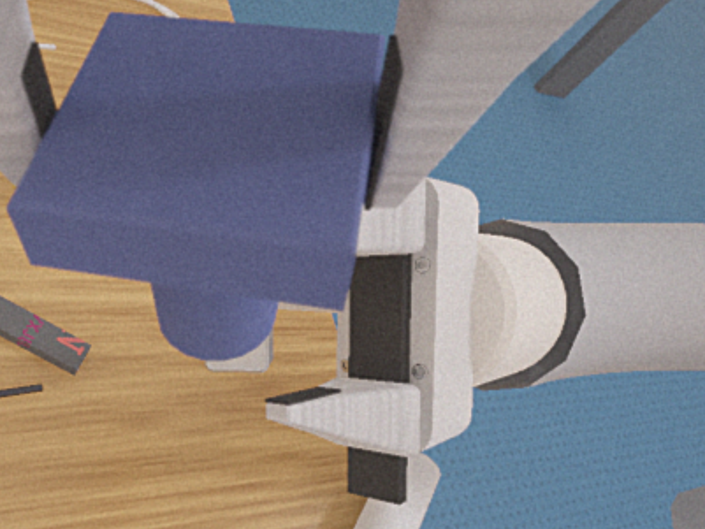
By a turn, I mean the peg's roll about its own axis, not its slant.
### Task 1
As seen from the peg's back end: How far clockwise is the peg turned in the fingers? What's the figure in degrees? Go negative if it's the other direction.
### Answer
+10.5

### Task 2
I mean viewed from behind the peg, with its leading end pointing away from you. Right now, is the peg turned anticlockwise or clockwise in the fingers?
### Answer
clockwise
